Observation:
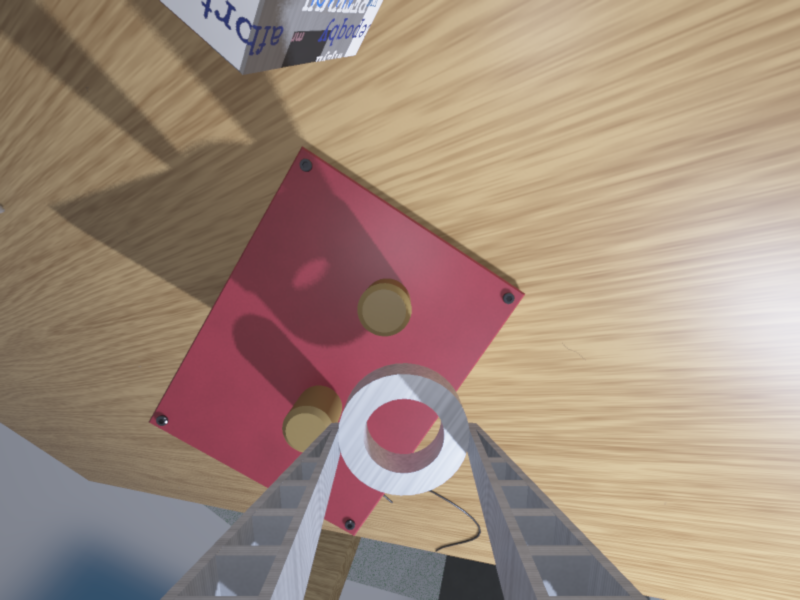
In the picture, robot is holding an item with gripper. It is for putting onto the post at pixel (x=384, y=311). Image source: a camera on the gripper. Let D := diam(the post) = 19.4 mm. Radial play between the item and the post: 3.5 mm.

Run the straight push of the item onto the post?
Not yet. Shift the item 10.1 mm left and 37.7 mm towards the camera. Then slide it straight on.
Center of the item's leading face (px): (403, 420)
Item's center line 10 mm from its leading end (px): (403, 435)
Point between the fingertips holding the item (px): (403, 434)
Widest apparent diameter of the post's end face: 44 px
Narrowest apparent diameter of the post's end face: 42 px
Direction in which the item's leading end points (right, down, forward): [-0.01, -0.17, 0.98]
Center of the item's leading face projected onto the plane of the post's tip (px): (403, 413)
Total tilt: 0.5°
